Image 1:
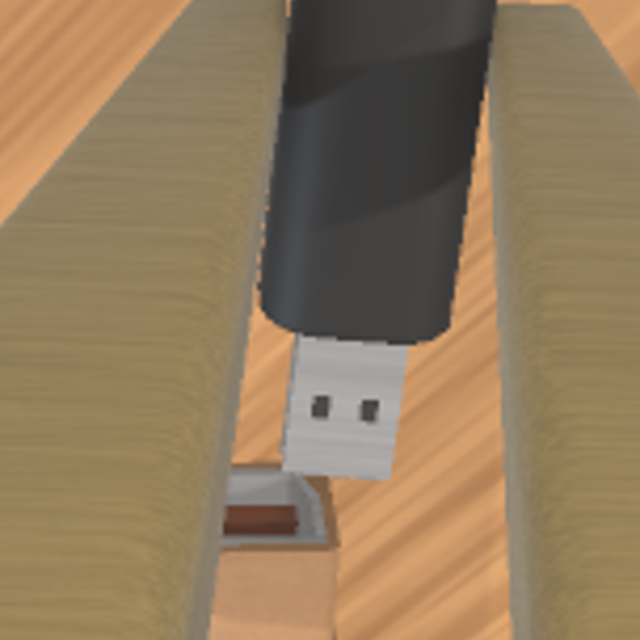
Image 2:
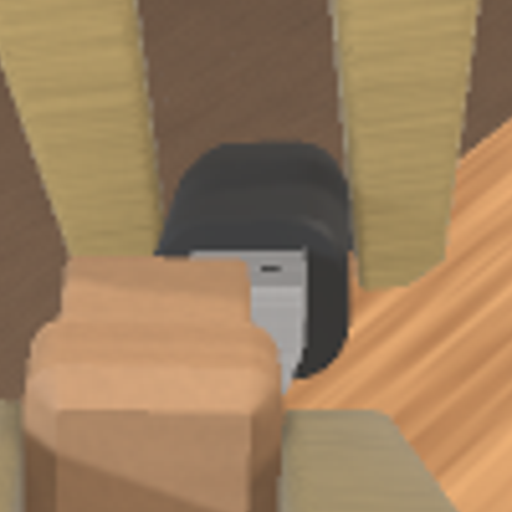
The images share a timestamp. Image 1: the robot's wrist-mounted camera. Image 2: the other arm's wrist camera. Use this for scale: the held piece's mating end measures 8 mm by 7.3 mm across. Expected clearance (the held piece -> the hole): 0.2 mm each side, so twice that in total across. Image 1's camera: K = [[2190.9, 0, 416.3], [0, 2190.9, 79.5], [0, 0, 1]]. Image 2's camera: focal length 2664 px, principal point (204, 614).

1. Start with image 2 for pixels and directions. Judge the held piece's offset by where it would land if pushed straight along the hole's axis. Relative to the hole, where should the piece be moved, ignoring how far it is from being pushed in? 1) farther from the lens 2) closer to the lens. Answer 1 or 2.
2
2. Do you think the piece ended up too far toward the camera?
No
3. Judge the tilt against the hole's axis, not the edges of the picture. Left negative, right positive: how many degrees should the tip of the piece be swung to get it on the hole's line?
4°
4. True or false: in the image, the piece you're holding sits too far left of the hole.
False
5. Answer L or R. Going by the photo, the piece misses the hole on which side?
R
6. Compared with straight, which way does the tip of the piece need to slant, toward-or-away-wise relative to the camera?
Away from the camera
